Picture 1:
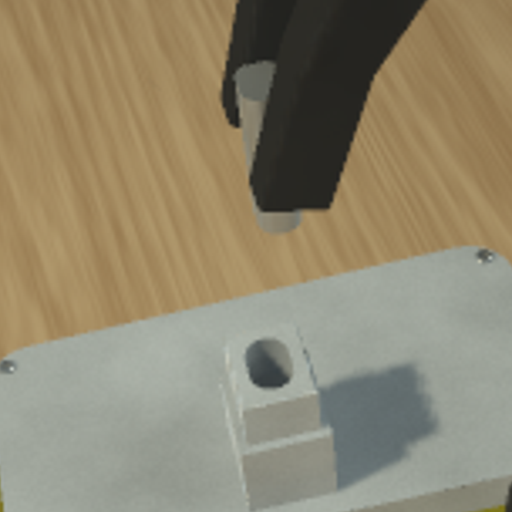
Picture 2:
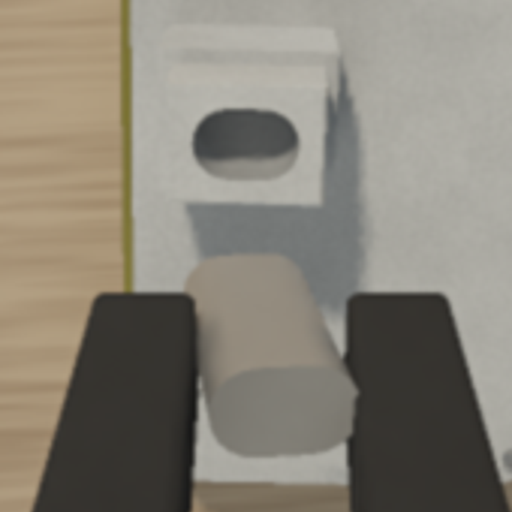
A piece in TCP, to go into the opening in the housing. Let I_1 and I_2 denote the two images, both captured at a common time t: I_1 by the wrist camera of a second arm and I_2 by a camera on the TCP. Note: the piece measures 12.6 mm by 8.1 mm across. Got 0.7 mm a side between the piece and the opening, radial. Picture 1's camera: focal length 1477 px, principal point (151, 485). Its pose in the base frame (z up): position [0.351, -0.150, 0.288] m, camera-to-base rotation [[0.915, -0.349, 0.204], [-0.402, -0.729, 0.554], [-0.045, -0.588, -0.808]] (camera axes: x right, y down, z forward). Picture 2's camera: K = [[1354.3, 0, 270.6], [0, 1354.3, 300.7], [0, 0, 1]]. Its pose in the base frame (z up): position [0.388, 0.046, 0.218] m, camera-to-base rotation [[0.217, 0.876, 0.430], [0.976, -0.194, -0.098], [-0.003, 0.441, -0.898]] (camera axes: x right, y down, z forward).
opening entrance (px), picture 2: (245, 145)
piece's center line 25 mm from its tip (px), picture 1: (262, 97)
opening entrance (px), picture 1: (269, 363)
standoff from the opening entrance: 41 mm

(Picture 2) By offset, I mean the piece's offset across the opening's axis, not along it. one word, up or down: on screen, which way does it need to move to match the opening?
up

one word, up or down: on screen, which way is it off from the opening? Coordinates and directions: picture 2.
down
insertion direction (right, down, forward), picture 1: [0.15, 0.57, 0.81]
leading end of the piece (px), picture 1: (277, 213)
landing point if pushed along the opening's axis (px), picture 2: (250, 185)

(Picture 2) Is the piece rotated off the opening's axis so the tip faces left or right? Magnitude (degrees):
left, 8 deg

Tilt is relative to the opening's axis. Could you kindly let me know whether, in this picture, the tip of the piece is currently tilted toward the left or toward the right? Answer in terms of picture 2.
The tip is tilted toward the left.
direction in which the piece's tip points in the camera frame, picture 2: [-0.13, -0.35, 0.93]
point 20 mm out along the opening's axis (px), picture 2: (242, 186)
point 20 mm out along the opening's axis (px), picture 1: (260, 299)

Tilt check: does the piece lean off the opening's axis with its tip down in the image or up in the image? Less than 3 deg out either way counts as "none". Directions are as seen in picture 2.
none

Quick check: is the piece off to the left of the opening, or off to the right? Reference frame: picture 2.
It's off to the right.
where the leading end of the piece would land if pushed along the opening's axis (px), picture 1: (293, 355)
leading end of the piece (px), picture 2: (245, 292)

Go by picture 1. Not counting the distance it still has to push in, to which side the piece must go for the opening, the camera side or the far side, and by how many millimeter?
To the camera side, 1 mm.

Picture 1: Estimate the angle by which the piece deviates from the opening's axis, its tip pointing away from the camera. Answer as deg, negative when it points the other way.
-8

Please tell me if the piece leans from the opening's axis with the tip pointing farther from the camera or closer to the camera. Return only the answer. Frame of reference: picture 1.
closer

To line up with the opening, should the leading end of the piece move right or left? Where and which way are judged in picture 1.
left
